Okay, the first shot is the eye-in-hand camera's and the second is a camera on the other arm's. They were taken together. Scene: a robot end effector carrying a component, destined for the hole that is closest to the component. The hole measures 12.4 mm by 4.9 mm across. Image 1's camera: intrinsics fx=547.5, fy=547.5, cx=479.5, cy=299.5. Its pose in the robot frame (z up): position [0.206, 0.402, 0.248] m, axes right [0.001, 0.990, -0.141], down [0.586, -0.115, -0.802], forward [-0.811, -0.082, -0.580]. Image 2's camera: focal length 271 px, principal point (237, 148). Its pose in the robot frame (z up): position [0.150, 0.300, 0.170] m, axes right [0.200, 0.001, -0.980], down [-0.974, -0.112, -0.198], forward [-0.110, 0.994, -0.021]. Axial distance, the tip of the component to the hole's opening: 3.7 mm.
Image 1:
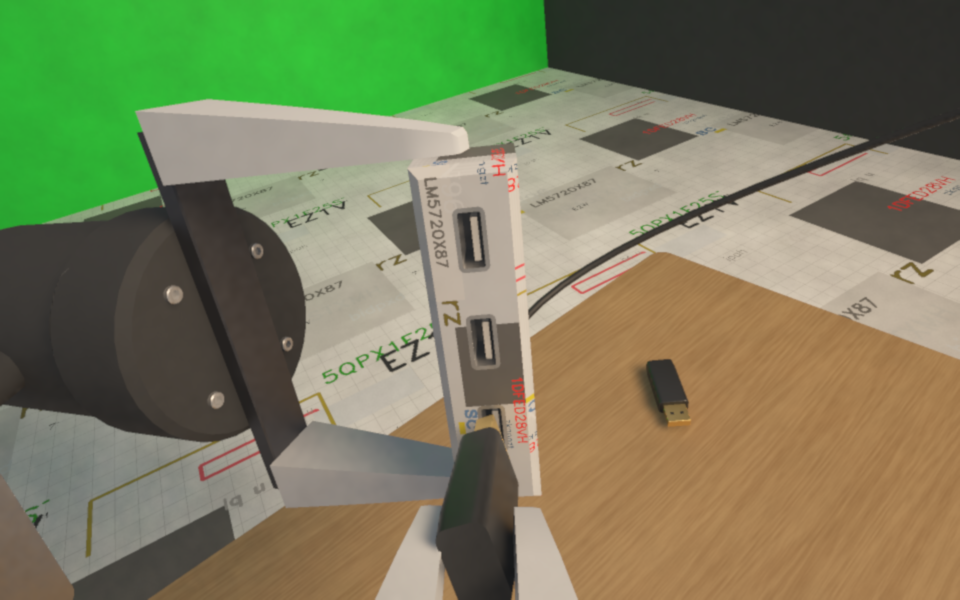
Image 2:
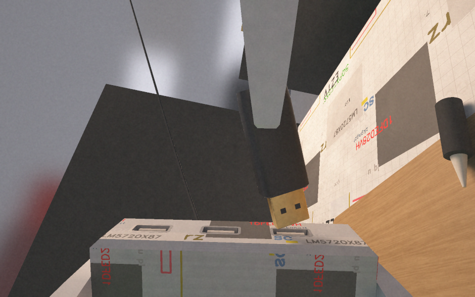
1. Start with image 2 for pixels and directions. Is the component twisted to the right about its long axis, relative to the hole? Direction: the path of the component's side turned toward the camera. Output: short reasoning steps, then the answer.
Across its leading end, its midline runs from (275, 227) to (307, 216)
Matched to the hole, that would run from (274, 225) to (308, 218)
So it's rolled about 15° to the right
=> yes

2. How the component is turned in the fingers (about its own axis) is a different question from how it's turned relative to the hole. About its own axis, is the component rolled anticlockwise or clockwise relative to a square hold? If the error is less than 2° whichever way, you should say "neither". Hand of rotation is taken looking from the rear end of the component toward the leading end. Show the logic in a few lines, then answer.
Across its leading end, its midline runs from (275, 227) to (307, 216)
Square in the fingers, that would run from (274, 224) to (308, 218)
So it's rolled about 20° anticlockwise
=> anticlockwise

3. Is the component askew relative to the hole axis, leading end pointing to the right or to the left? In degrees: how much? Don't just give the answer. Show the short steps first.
Leading end at (291, 221)
30 mm back along its center line: (272, 138)
If it were straight, that would be at (294, 135)
The difference has a component of 22.0 px to the left
At about 3.05 px/mm, that's 22.0 / 3.05 = 7.2 mm
Its rear end leans asin(7.2 / 30) = 14° that way, so its leading end points to the right
=> right, 14°

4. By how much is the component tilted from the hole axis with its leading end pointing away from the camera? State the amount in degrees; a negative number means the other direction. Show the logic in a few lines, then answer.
If it were straight, the component would be seen about 69° from end-on
It's seen about 65° from end-on
Its rear end leans 69 - 65 = 4° nearer to the camera, so its leading end points further from the camera
=> 4

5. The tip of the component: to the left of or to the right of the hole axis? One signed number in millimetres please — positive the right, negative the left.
0.1
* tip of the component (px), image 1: (493, 438)
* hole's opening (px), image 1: (493, 429)
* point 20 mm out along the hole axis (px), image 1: (492, 488)
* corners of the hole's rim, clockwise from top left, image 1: (480, 409), (500, 407), (505, 448), (485, 449)
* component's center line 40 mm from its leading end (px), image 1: (477, 541)
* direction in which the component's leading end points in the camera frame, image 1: [0.09, -0.19, 0.98]
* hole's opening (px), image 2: (290, 232)
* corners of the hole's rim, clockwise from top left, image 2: (272, 228), (307, 229), (310, 235), (273, 234)
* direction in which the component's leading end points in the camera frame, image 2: [0.24, 0.96, 0.14]
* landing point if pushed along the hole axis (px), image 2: (291, 232)
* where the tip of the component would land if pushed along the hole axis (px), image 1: (493, 429)
